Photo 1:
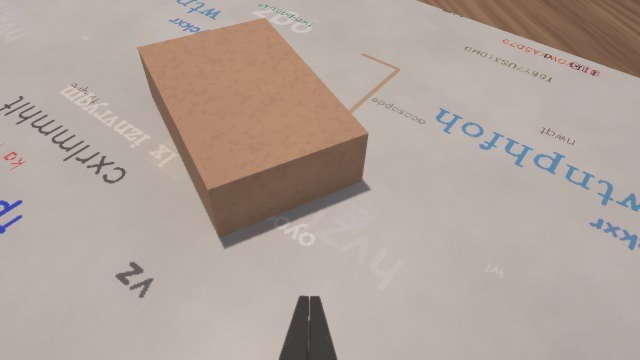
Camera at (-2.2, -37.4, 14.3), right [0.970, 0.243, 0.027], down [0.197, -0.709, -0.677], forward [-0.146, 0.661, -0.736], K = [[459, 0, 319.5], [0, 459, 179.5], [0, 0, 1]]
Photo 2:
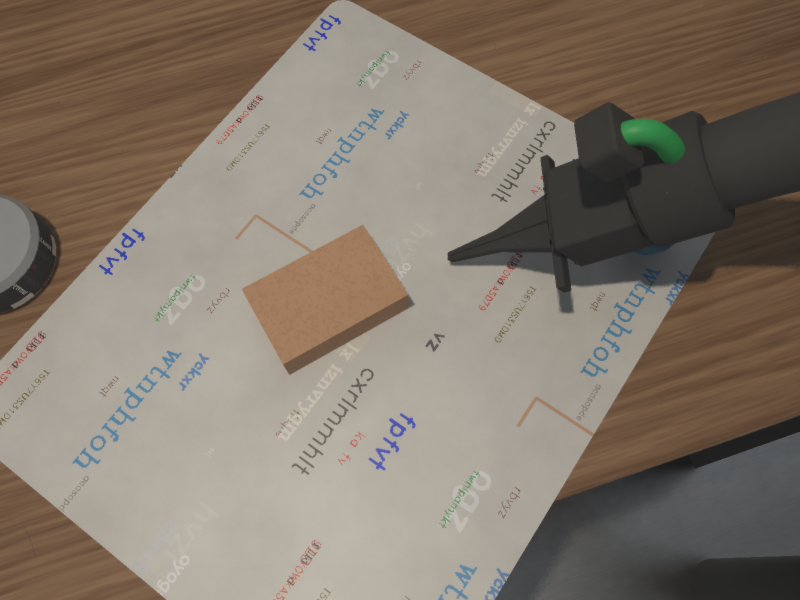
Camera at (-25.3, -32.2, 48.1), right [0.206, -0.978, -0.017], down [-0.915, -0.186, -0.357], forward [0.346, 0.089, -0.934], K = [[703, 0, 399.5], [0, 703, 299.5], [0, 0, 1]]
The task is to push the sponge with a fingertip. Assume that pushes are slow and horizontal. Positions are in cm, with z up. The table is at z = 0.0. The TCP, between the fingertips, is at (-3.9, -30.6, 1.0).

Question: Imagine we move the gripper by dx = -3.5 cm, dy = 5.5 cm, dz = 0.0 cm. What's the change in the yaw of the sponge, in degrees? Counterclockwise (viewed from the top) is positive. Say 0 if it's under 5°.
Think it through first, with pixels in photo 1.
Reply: The push goes from (309, 302) to (261, 162).
In photo 1, it goes mostly up.
The center of mass is at (245, 111). Projected to the push's height, it's at (245, 118).
The push's line passes through the center of mass.
Pushing up, through the center of mass, slides it with almost no turn.
Answer: 0
